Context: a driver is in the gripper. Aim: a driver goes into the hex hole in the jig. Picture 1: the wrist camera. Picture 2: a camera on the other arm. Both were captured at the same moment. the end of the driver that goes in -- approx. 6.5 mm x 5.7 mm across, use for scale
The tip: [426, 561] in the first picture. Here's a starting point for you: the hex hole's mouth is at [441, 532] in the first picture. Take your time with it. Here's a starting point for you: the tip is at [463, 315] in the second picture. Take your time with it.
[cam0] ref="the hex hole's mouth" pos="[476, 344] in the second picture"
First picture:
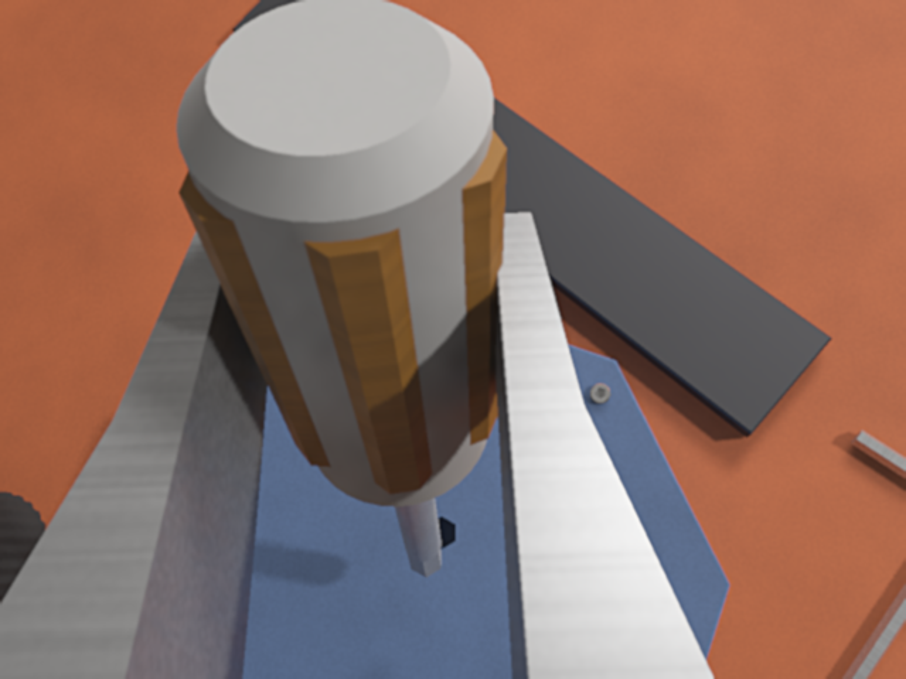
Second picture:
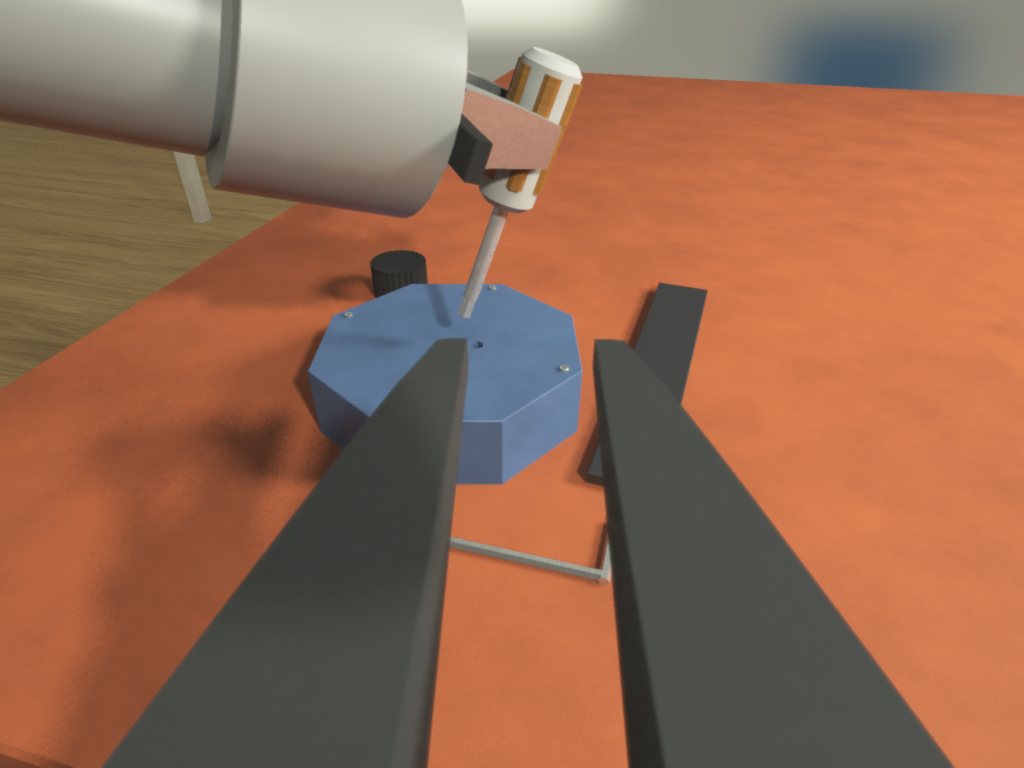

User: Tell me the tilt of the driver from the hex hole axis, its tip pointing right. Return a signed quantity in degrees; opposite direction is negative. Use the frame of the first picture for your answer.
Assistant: -7

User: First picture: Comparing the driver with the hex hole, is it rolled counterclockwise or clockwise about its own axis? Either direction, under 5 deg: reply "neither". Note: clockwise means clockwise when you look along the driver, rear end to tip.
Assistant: neither

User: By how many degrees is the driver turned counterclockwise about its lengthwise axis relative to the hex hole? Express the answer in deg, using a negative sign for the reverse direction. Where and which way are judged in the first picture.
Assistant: 2

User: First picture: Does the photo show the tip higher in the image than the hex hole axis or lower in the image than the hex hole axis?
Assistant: lower

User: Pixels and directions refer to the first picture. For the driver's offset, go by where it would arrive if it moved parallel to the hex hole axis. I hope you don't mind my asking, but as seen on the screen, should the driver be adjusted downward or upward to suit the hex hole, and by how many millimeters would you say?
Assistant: Upward, 5.6 mm

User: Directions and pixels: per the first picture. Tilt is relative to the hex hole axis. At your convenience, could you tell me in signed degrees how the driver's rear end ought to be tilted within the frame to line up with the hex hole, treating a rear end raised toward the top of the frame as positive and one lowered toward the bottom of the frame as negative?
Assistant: -18°
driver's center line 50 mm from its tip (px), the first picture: [403, 446]
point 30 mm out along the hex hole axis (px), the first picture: [412, 528]
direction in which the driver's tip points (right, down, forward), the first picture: [0.04, 0.55, 0.84]
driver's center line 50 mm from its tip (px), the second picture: [499, 213]
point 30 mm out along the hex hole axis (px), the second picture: [474, 287]
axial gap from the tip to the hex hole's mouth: 17.0 mm
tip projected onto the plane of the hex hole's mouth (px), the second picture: [465, 347]
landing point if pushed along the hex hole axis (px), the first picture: [441, 560]

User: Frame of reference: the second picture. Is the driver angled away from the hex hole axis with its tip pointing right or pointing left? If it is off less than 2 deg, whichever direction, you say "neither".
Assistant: left

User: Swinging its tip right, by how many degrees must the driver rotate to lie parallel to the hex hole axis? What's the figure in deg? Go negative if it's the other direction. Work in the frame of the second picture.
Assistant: 19
